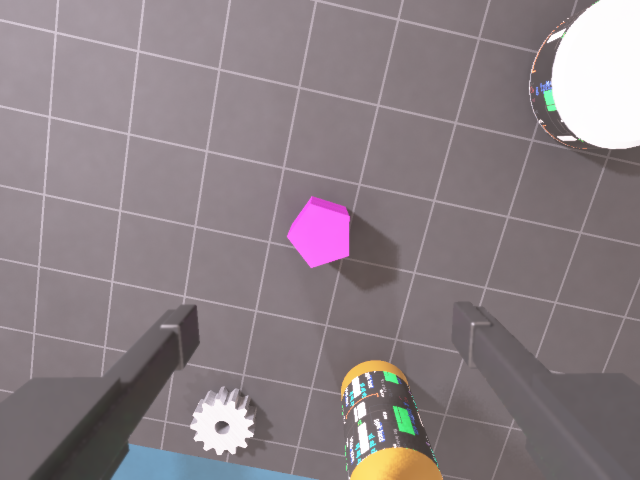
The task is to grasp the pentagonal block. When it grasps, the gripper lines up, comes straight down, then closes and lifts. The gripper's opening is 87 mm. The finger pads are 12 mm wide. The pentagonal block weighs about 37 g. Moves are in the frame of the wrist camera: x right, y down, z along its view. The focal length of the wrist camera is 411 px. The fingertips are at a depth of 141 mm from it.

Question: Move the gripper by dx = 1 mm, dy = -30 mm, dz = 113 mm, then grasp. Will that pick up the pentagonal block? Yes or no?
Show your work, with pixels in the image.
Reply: Open fingertips: (254, 239) and (395, 237)
Their height above the table: 31 mm
Way in: clear.
The fingers overlap it by 11 mm from their tips.
Width at the pads: 36 mm
Once gripped, the pads press on it head-on.
Weight: about 37 g
Center of mass: (321, 229), 4 mm horizontally from the middle of where it's gripped
The pads can hold that.
Answer: Yes
